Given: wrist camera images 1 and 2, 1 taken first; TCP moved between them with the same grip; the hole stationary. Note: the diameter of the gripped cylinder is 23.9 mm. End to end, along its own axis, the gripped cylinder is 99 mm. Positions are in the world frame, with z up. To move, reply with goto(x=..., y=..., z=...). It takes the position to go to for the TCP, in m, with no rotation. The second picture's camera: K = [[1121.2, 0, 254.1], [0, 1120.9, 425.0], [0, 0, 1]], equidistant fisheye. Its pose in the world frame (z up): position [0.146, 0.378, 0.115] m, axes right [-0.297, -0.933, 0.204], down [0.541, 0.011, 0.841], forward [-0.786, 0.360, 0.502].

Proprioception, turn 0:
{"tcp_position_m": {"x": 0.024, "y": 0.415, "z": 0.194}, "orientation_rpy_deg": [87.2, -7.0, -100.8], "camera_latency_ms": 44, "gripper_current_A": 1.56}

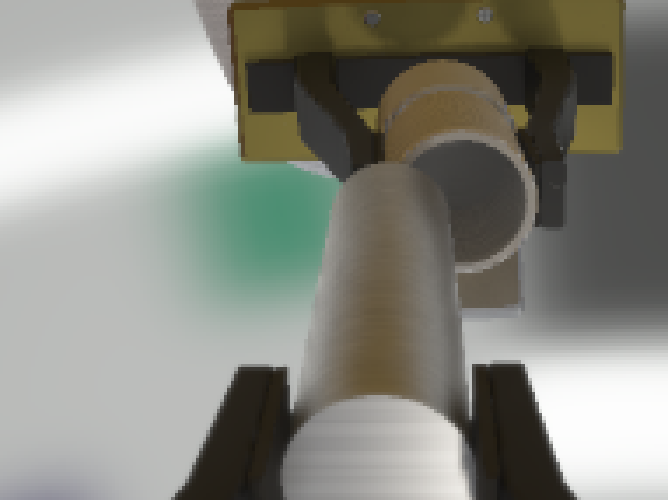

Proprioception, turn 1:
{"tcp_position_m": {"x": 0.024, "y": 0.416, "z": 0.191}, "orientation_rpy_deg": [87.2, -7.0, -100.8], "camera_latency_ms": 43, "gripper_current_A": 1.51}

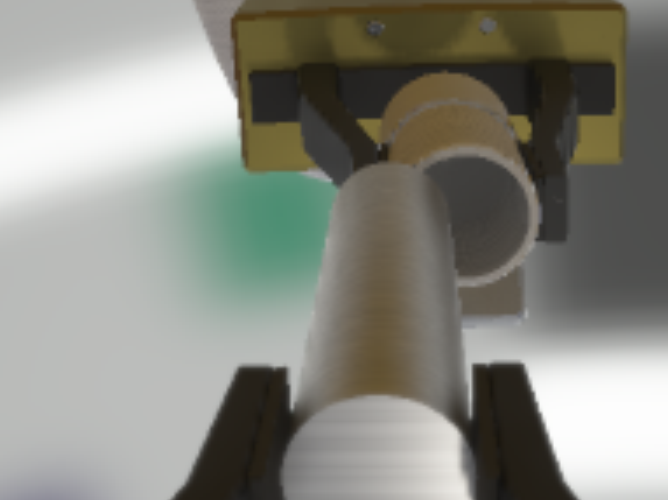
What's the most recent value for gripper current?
1.51 A
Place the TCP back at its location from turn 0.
goto(x=0.024, y=0.415, z=0.194)
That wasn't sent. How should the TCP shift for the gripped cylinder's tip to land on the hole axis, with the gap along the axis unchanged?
goto(x=0.021, y=0.401, z=0.194)
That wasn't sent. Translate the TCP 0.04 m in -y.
goto(x=0.024, y=0.376, z=0.191)
